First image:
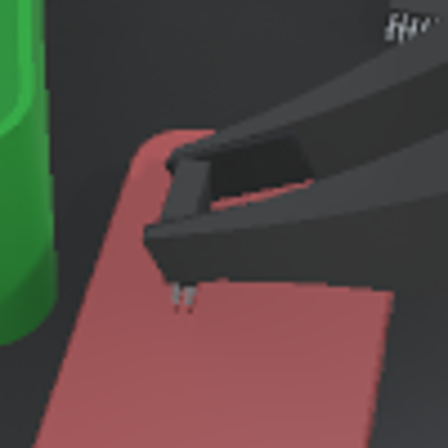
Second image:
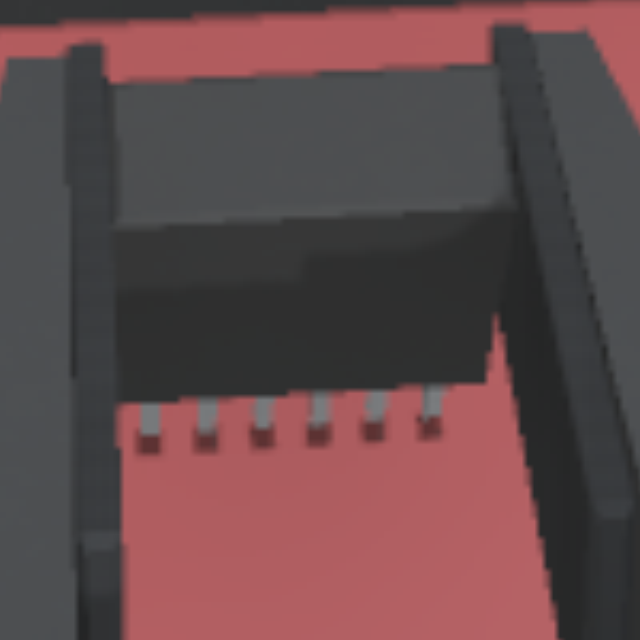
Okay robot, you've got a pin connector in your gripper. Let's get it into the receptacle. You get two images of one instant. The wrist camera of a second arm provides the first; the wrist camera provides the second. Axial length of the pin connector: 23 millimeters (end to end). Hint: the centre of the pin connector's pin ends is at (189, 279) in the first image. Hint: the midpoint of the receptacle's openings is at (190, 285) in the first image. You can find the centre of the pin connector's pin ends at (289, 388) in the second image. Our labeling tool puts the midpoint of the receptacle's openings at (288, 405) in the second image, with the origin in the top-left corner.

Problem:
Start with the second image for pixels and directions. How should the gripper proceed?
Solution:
It's lined up and straight, so guide it straight in.
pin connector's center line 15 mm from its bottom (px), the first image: (186, 222)
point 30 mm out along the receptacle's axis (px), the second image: (316, 82)
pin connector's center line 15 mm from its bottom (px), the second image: (302, 236)
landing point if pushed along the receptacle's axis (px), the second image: (287, 402)
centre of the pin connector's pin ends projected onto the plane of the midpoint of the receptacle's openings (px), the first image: (189, 285)
